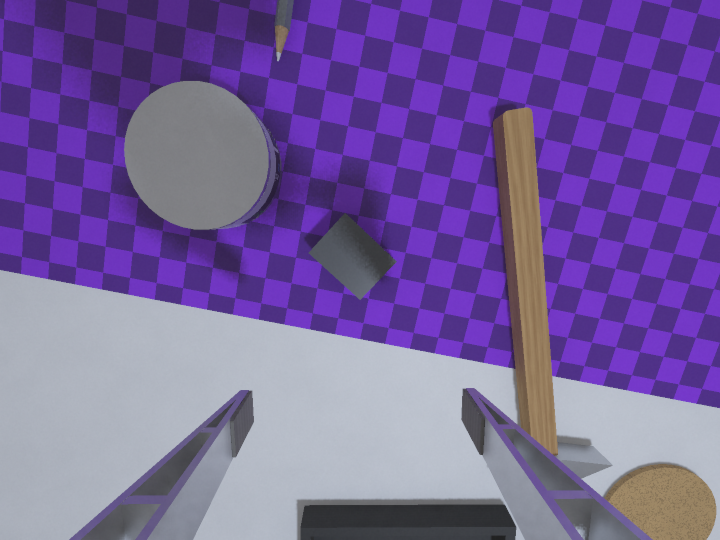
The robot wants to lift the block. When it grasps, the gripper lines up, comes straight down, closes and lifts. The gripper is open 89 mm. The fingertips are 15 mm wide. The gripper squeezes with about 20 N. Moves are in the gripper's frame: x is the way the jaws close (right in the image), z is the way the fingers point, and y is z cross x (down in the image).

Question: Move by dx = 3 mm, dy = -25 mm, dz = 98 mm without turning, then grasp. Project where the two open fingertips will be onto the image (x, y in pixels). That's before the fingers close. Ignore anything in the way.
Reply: (298, 296) and (423, 295)

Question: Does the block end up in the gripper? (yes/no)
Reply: no

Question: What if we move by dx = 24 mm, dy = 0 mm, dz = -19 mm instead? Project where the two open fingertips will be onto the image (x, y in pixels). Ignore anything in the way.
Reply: (301, 433) and (540, 430)

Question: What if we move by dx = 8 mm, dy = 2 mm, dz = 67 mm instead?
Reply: (299, 348) and (440, 347)

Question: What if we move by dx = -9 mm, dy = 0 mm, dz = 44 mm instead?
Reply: (261, 361) and (420, 360)

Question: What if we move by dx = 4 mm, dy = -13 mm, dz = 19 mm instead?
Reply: (272, 357) and (459, 356)
